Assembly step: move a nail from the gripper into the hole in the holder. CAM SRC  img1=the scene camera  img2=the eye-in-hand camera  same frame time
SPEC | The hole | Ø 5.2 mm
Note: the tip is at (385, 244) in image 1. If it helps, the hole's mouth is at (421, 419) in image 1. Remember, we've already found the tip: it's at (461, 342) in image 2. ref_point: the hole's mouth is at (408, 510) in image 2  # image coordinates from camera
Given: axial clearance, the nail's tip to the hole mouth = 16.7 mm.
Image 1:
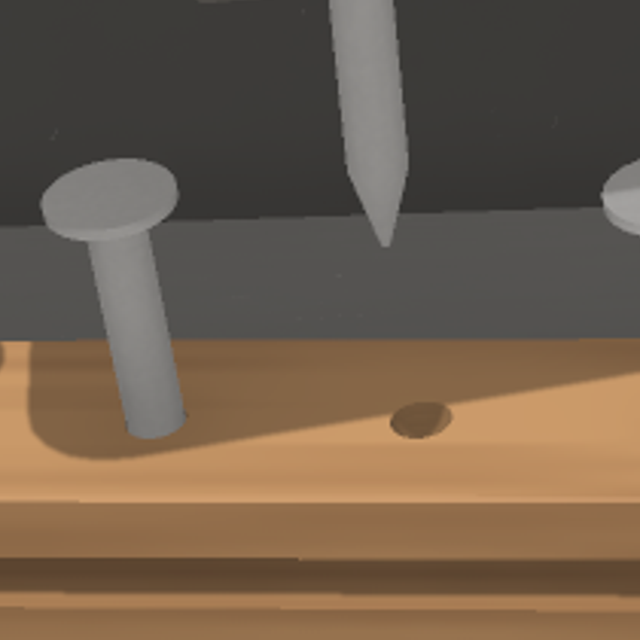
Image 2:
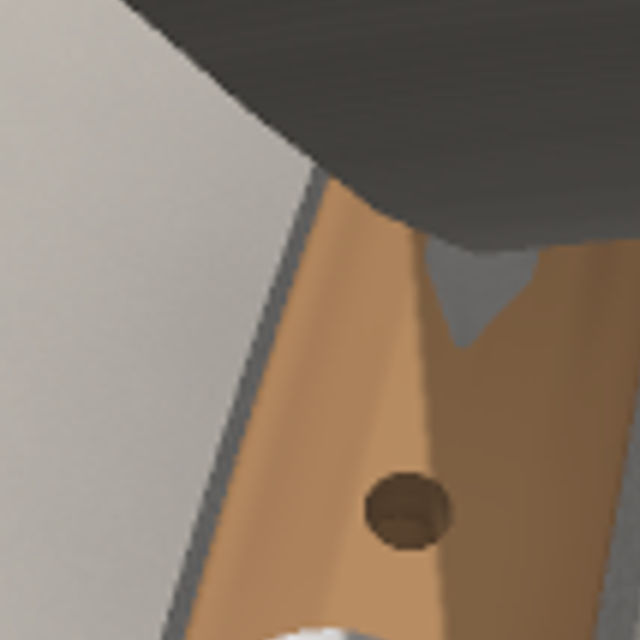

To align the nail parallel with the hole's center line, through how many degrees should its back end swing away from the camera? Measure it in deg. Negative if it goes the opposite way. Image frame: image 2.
2
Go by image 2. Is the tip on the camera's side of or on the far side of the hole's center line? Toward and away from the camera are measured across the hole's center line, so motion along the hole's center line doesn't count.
far side
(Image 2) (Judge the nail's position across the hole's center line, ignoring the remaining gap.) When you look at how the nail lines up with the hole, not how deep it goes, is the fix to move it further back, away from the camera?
No
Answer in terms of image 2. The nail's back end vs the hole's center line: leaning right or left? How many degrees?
right, 1°
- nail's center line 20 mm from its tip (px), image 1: (363, 25)
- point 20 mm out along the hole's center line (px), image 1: (390, 216)
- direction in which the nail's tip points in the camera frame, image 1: [0.02, 0.84, 0.54]
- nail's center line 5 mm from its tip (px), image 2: (473, 286)
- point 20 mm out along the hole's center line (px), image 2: (442, 315)
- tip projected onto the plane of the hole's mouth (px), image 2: (429, 499)
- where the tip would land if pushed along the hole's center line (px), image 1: (411, 412)
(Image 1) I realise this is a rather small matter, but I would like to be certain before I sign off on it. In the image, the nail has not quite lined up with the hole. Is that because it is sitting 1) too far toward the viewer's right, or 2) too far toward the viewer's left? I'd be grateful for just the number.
2
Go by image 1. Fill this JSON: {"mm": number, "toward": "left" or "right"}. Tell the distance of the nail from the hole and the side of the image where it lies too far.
{"mm": 1, "toward": "left"}
